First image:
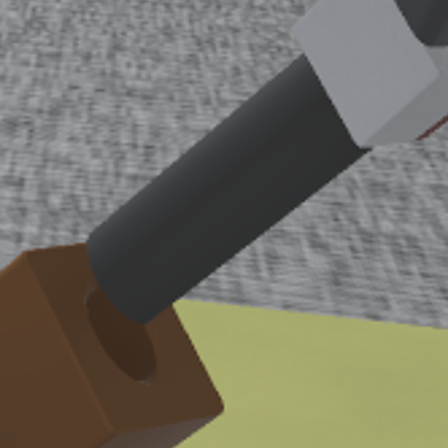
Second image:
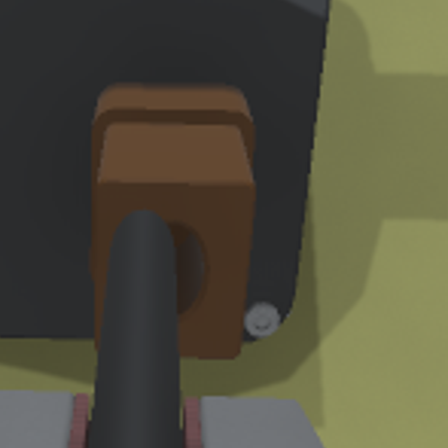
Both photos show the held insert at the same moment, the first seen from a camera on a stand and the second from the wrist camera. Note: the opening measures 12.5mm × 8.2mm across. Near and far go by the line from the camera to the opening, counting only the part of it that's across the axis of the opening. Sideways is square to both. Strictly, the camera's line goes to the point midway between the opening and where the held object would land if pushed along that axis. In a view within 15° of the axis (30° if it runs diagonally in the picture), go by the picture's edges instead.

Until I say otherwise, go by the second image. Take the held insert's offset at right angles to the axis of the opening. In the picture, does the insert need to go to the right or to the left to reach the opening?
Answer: It needs to go to the right.
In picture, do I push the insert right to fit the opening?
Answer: Yes
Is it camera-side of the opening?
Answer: Yes.
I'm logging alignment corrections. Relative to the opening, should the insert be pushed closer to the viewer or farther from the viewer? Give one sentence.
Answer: It should be pushed farther from the viewer.
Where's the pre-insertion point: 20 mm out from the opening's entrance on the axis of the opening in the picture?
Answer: (173, 339)
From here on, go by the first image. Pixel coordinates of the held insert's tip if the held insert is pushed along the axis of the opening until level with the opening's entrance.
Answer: (86, 303)
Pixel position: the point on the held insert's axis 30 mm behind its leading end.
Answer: (309, 123)
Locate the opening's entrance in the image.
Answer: (125, 330)
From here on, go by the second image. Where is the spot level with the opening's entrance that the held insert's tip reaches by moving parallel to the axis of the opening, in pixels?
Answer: (142, 242)
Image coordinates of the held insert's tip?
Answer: (142, 259)
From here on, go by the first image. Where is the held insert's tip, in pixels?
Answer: (121, 275)
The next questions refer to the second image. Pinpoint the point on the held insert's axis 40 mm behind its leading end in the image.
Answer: (136, 418)
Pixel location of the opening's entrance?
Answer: (171, 273)
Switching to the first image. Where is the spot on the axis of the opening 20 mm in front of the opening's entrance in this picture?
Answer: (244, 237)
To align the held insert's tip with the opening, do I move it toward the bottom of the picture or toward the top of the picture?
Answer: Down
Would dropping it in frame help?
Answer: Yes
